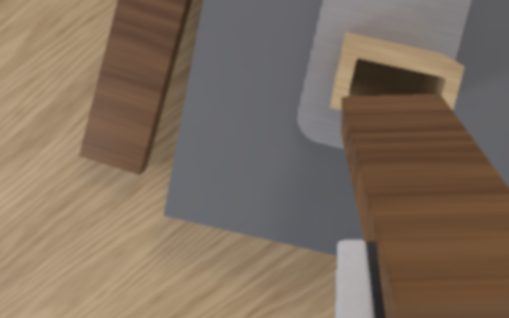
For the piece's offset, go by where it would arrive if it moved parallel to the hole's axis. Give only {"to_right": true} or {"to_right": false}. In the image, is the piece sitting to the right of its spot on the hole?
{"to_right": false}
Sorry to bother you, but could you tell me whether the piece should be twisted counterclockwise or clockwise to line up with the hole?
Clockwise
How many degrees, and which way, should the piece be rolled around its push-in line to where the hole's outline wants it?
13.3° clockwise.
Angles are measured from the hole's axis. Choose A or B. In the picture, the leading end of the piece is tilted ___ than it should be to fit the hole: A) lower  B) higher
B
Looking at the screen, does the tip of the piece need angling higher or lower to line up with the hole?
Lower
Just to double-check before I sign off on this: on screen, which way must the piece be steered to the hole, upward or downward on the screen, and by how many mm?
Upward, 5 mm
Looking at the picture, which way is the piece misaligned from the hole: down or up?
Down
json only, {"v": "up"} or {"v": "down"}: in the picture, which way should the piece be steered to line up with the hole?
{"v": "up"}
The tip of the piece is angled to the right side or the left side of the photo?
It is angled to the left side.
